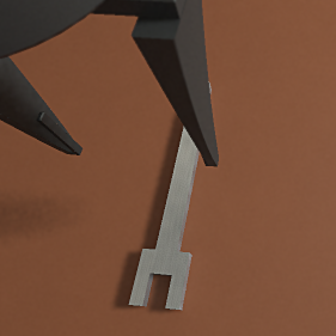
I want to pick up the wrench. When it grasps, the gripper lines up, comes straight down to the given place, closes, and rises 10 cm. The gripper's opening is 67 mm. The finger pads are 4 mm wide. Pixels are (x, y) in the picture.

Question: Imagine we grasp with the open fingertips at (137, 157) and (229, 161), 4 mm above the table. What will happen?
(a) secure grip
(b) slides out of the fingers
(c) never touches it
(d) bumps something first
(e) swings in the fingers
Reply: a
